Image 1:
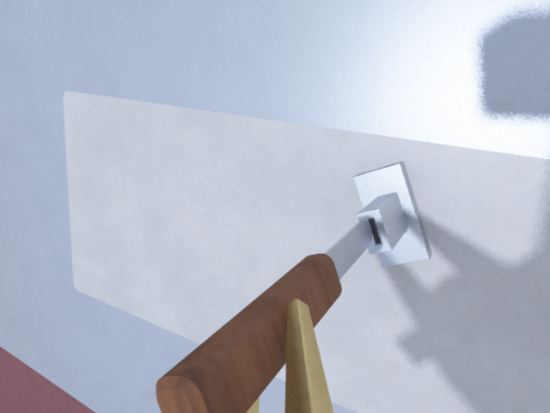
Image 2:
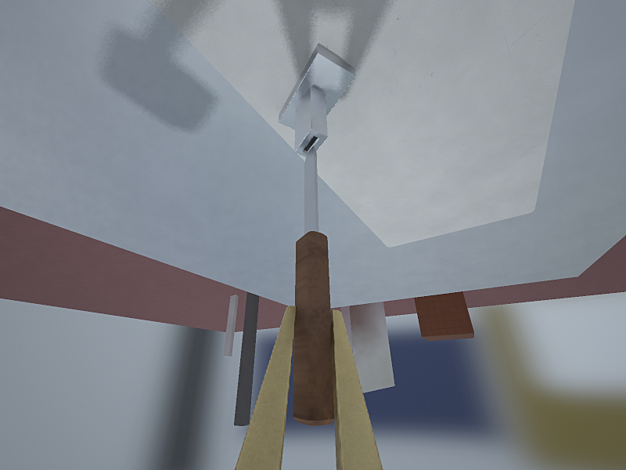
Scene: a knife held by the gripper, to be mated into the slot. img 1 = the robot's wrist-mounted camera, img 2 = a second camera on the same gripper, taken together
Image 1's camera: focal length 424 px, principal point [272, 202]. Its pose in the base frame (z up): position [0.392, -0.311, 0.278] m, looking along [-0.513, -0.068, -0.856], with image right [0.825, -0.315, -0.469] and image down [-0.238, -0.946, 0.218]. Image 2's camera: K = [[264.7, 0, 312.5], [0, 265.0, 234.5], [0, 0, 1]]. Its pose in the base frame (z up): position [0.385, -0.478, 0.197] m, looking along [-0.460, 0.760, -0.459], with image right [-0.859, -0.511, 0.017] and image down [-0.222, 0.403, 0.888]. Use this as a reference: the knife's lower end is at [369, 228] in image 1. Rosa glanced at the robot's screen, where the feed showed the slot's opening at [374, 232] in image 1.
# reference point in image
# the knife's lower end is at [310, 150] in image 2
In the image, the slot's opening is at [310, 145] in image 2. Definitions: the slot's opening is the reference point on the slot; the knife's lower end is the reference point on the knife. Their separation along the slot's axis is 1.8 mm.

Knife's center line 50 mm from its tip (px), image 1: [339, 259]
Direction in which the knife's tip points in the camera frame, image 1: [0.46, -0.22, 0.86]
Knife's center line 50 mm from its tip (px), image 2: [311, 209]
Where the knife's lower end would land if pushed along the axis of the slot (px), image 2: [310, 148]
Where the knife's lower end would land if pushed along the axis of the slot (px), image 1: [370, 227]
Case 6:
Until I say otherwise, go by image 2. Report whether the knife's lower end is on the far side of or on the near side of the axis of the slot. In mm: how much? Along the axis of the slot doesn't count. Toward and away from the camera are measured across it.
Far side, 3.1 mm
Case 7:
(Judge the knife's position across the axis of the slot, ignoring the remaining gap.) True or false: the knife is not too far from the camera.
False
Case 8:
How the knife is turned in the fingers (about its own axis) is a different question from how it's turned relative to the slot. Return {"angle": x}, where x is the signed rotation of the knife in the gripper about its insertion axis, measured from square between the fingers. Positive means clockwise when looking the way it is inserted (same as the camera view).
{"angle": 26}
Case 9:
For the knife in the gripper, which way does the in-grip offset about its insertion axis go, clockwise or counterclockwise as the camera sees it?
clockwise
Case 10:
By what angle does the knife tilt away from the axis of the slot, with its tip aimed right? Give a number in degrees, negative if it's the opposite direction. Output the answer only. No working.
0
